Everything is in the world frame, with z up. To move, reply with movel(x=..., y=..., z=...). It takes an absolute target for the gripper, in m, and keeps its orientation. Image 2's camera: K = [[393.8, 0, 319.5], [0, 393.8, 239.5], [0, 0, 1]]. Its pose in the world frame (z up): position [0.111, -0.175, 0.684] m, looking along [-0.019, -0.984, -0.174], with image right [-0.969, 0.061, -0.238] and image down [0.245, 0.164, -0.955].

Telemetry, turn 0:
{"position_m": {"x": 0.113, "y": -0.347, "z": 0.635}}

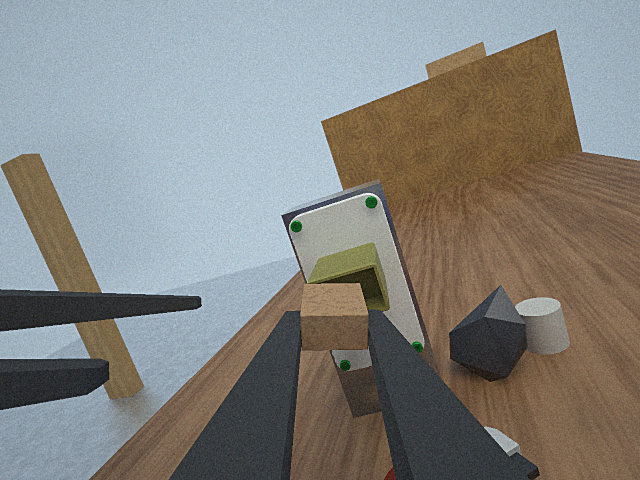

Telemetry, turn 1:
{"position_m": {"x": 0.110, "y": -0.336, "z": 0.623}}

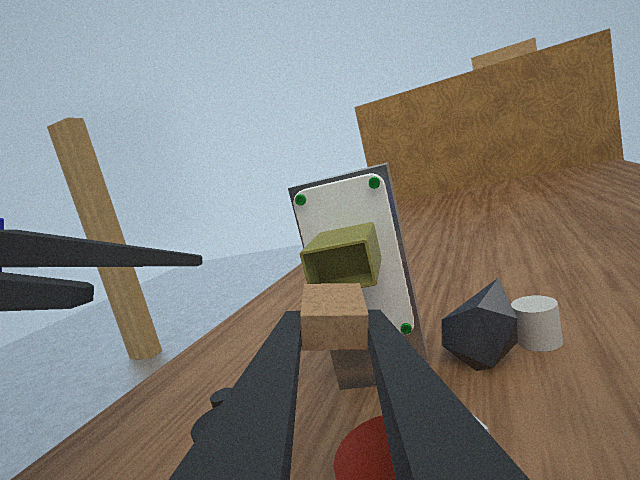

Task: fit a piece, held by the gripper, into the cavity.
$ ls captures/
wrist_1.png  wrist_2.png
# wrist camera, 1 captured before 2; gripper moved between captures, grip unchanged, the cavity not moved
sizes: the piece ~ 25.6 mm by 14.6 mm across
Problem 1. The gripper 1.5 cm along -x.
movel(x=0.095, y=-0.336, z=0.623)
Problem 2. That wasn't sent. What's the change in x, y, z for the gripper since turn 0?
{"x": -0.003, "y": 0.011, "z": -0.012}
